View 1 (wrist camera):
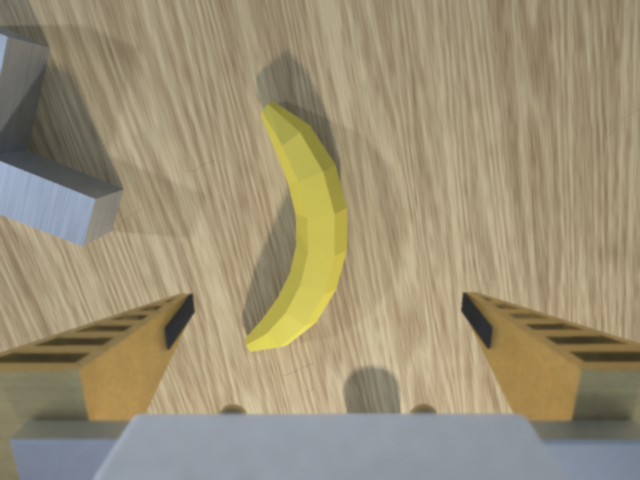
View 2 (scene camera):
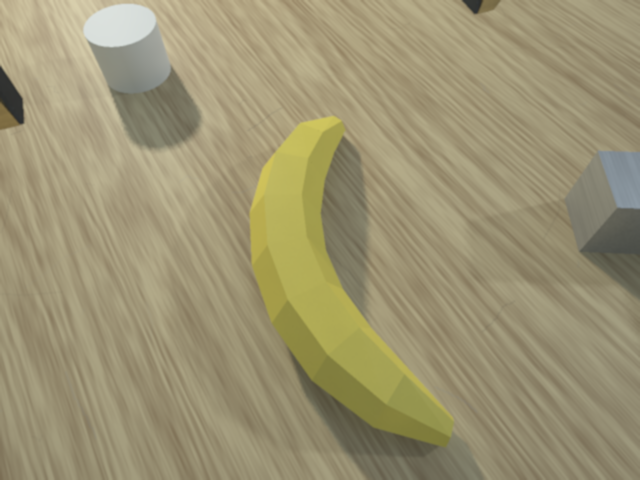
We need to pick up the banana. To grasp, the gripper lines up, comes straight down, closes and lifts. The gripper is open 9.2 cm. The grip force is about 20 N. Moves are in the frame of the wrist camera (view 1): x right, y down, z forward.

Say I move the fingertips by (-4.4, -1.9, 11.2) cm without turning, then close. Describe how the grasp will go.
A finger hits the banana on the way in.
